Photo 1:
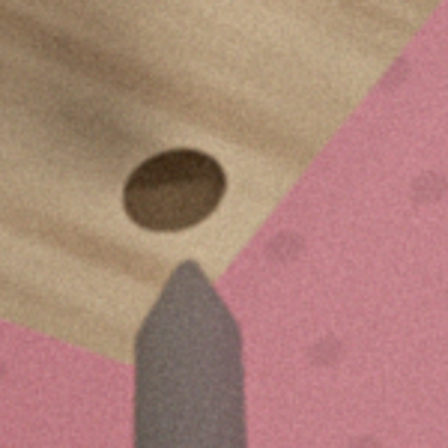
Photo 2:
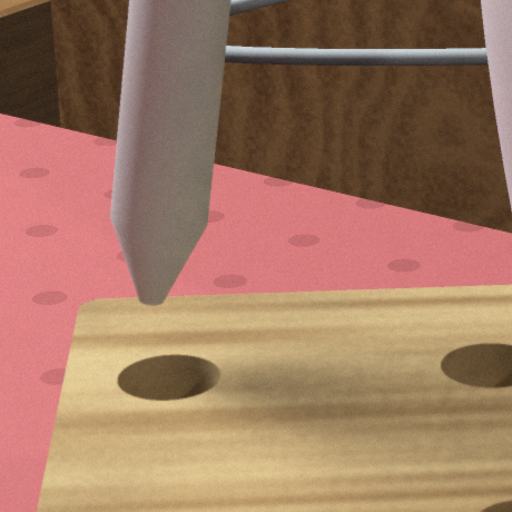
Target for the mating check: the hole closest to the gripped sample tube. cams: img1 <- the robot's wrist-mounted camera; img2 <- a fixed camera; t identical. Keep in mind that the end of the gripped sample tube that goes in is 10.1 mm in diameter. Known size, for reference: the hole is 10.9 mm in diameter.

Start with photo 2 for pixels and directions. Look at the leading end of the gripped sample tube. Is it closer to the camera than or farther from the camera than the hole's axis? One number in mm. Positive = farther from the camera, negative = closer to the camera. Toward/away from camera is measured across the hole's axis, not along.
+2
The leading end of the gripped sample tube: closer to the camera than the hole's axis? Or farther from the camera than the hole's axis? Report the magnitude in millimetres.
farther, 2 mm
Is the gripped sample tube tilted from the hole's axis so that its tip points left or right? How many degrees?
left, 8.5°
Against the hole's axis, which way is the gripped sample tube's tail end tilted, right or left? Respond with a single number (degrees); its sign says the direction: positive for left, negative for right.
-8.5
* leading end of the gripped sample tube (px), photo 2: [151, 301]
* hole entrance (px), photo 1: [174, 191]
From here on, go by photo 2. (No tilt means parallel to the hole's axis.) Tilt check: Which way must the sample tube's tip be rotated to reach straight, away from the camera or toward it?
The tip must be rotated 4.0° away from the camera.
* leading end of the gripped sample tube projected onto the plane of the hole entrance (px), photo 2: [155, 368]
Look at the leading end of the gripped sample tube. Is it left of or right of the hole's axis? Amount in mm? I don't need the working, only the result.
left, 1 mm
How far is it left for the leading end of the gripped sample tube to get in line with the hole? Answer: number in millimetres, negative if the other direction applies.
-1
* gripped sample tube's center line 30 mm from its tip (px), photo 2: [178, 23]
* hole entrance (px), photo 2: [169, 377]
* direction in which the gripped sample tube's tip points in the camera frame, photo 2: [-0.14, 0.95, 0.30]
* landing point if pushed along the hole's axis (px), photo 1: [174, 211]
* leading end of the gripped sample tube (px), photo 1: [188, 268]
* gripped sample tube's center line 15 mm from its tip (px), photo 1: [189, 393]
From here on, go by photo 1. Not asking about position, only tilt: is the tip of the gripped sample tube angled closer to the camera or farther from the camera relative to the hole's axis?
farther
